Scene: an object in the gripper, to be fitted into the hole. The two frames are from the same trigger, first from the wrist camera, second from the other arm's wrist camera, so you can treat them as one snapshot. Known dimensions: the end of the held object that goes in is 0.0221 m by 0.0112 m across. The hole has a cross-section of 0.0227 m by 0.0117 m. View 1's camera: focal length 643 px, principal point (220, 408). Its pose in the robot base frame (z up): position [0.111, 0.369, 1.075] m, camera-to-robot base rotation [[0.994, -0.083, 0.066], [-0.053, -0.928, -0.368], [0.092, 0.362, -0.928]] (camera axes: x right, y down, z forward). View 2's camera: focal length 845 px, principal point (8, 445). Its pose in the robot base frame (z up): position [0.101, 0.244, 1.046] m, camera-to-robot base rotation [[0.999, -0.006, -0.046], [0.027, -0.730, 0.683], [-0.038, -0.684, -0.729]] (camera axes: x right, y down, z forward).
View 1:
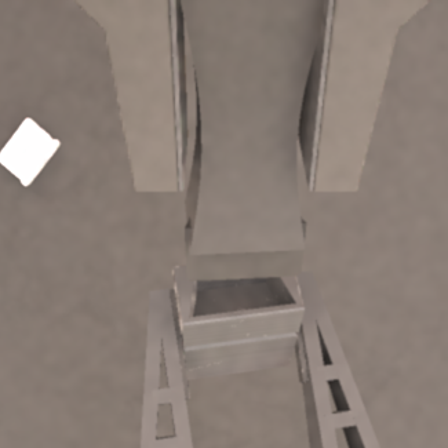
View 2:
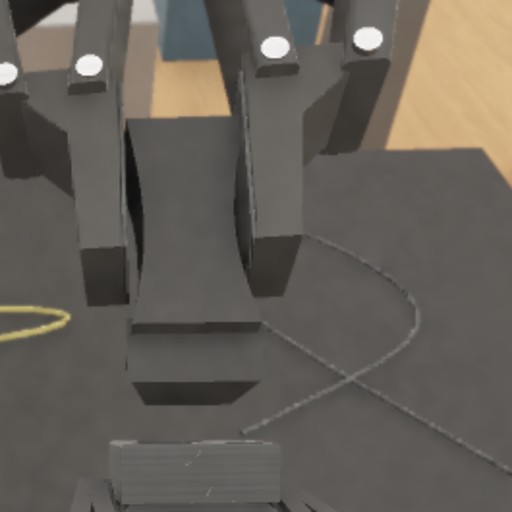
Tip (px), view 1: (241, 262)
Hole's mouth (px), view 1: (238, 286)
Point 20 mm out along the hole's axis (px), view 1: (244, 224)
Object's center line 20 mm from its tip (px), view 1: (243, 166)
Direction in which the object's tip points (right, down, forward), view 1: [0.00, 0.69, 0.72]
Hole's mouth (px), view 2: (190, 442)
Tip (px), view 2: (191, 393)
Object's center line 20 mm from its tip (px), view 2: (186, 288)
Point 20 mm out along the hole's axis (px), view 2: (190, 323)
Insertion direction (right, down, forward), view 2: [0.01, 1.00, 0.04]
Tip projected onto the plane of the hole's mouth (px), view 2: (191, 442)
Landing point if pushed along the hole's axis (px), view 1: (238, 286)

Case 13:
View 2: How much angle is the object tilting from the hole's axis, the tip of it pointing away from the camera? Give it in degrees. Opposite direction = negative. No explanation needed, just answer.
-20

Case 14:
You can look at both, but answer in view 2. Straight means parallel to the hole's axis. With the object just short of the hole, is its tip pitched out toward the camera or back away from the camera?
Out toward the camera

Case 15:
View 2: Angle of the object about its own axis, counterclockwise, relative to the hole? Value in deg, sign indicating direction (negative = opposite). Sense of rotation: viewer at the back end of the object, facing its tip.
-5

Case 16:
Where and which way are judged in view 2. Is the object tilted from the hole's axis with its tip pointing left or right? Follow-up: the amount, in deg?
3° right
